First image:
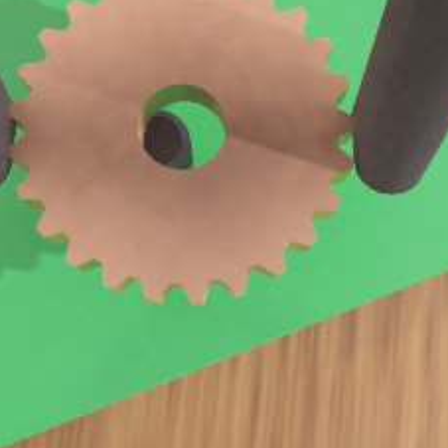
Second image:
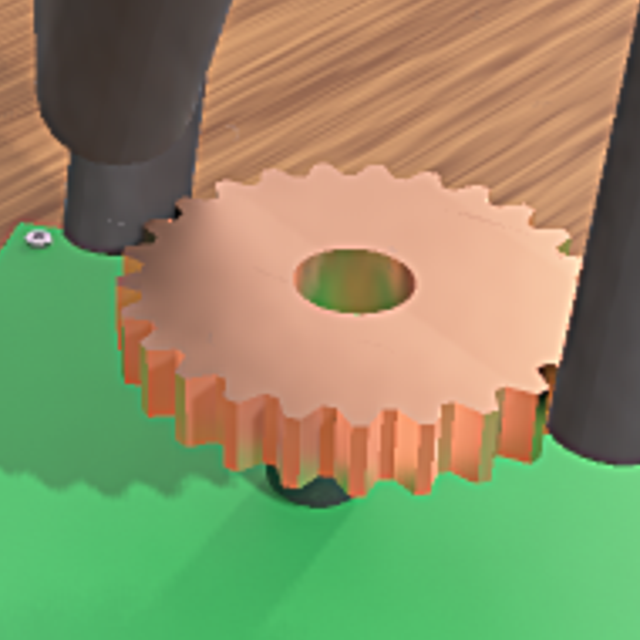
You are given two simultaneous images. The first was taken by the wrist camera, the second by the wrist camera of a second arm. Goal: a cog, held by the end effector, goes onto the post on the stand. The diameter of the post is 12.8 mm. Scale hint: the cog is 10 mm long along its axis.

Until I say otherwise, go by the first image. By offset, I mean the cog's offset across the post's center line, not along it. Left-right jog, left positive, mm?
6 mm

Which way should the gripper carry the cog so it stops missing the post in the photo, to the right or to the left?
It should carry it to the left.

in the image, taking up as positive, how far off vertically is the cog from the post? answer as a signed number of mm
-2 mm

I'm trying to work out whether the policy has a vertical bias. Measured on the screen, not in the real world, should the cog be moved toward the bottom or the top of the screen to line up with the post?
Top
